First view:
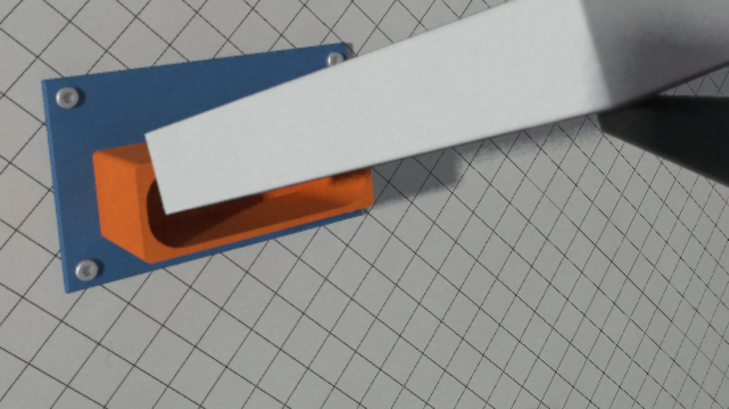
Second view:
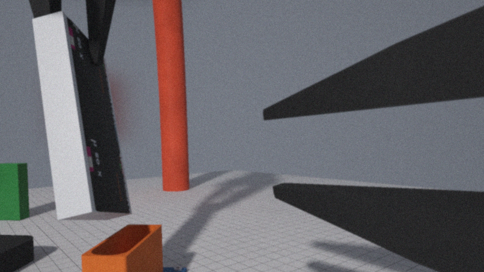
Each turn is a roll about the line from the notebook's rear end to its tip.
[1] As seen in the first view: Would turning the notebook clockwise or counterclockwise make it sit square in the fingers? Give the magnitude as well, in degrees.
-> 3° counterclockwise
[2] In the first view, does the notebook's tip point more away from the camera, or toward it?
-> Away
